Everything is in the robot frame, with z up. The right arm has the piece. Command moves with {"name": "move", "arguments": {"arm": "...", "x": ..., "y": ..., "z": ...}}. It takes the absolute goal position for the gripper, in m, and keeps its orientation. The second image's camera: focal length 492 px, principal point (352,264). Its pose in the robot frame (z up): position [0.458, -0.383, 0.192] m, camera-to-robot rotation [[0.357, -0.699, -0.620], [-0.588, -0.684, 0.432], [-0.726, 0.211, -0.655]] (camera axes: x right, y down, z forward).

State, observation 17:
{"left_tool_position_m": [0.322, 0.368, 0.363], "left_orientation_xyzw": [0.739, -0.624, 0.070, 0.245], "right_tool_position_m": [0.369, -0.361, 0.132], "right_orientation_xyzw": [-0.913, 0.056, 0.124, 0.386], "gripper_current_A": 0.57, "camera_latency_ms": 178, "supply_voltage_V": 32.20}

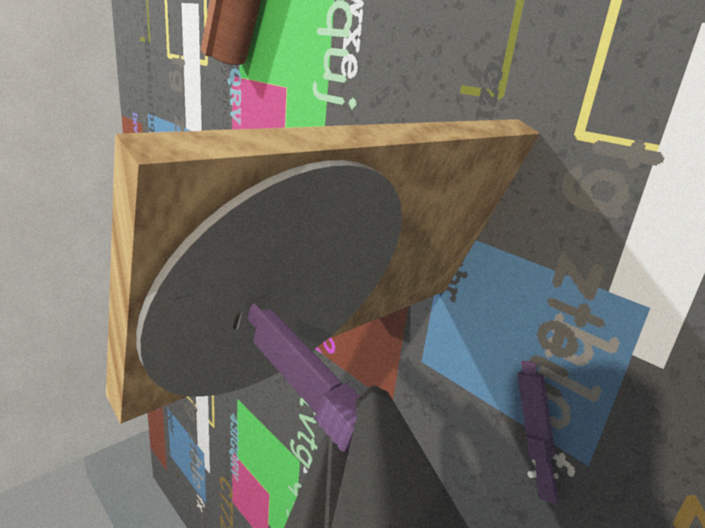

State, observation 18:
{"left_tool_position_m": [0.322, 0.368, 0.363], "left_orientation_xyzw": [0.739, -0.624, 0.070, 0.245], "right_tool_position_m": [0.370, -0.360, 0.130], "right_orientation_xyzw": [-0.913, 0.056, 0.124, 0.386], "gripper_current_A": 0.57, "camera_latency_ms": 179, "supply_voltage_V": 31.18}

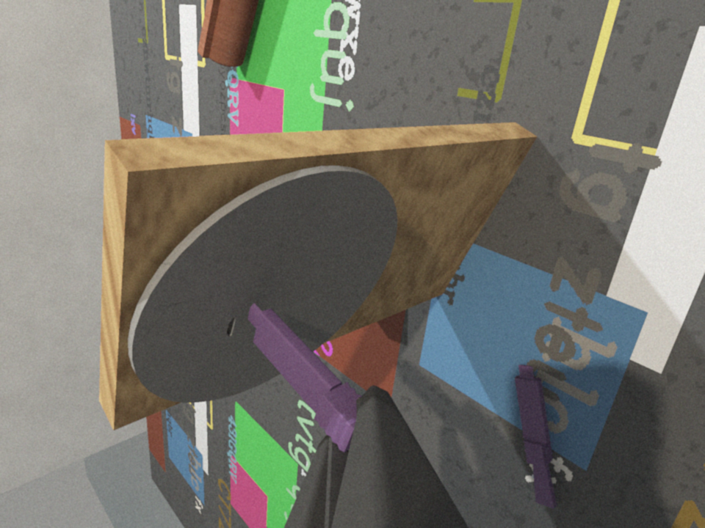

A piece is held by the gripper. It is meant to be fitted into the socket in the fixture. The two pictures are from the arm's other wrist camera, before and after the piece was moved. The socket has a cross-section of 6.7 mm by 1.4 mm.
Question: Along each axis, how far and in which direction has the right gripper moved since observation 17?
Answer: [0.001, 0.001, -0.002]

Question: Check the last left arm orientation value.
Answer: [0.739, -0.624, 0.070, 0.245]

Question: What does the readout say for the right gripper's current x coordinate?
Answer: 0.370 m
